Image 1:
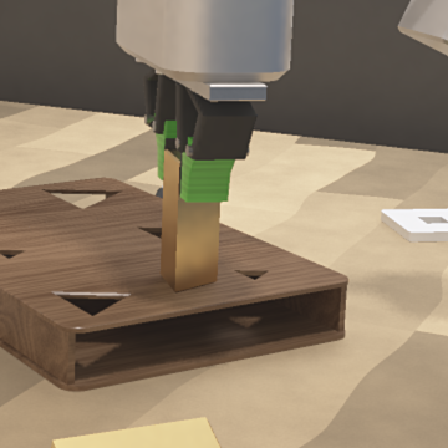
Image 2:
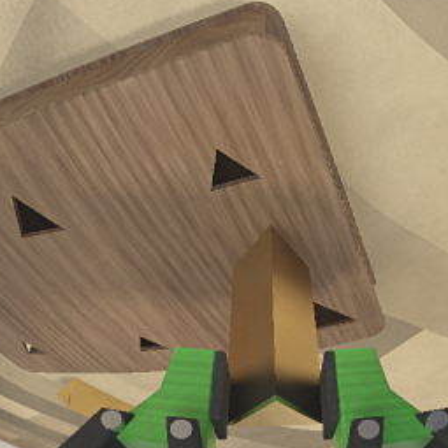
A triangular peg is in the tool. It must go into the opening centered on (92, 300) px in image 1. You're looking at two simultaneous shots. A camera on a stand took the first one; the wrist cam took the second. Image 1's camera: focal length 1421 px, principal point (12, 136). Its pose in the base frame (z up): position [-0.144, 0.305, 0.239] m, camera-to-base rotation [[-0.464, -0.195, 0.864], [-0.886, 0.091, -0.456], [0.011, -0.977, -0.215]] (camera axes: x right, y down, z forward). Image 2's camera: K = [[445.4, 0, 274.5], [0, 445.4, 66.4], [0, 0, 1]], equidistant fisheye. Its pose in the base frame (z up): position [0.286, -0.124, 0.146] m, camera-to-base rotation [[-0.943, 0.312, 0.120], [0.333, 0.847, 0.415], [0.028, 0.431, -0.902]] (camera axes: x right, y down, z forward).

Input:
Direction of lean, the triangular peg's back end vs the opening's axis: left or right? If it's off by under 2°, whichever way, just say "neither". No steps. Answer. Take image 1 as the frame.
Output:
neither
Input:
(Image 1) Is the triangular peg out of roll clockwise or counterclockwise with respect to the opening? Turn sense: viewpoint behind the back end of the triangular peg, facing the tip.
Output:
clockwise
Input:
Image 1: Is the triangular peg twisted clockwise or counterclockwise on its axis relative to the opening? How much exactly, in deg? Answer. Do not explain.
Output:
19° clockwise
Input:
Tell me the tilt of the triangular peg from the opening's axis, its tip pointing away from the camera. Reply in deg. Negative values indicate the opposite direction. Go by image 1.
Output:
0
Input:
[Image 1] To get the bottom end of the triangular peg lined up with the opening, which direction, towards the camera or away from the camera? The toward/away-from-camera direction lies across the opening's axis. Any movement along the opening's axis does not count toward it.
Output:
towards
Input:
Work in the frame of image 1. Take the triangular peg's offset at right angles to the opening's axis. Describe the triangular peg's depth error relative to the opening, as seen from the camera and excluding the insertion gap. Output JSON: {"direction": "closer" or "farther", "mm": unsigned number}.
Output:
{"direction": "farther", "mm": 25}
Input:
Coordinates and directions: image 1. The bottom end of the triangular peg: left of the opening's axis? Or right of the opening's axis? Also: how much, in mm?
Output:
37 mm right
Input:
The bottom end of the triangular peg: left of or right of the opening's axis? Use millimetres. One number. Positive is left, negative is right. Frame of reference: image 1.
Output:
-37
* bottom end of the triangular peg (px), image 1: (183, 284)
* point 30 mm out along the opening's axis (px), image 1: (93, 228)
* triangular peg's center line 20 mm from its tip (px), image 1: (185, 237)
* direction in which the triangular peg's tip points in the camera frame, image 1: [-0.01, 0.98, 0.21]
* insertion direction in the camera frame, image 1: [-0.01, 0.98, 0.21]
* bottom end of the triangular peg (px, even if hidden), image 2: (270, 253)
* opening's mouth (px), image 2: (312, 320)
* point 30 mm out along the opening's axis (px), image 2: (319, 389)
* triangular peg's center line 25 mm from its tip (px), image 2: (272, 319)
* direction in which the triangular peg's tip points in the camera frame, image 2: [-0.03, -0.43, 0.90]
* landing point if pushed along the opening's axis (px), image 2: (270, 252)
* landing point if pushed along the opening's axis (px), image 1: (183, 284)
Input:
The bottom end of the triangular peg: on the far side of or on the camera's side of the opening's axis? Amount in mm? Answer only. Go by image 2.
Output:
43 mm to the camera's side
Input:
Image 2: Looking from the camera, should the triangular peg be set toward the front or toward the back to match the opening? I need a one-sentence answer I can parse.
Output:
It should be set toward the back.
